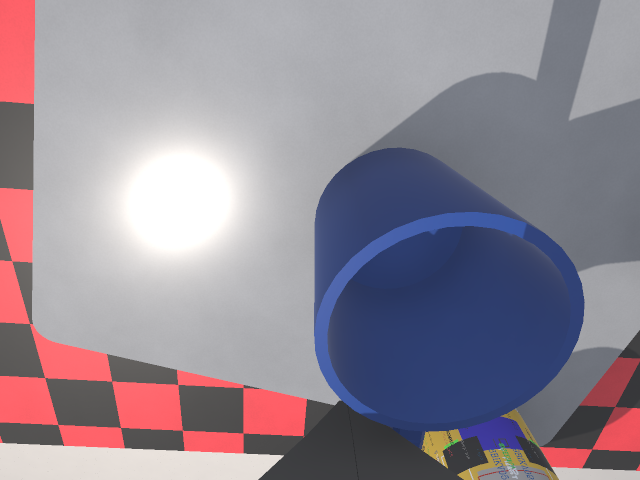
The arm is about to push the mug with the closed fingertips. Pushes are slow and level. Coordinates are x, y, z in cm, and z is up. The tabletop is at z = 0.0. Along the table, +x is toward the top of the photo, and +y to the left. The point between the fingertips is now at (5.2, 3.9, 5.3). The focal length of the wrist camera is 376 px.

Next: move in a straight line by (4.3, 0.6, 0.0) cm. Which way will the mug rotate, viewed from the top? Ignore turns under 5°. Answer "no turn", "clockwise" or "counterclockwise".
clockwise

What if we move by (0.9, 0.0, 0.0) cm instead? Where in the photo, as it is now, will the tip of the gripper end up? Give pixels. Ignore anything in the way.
(347, 389)

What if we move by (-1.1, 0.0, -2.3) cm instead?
(342, 381)
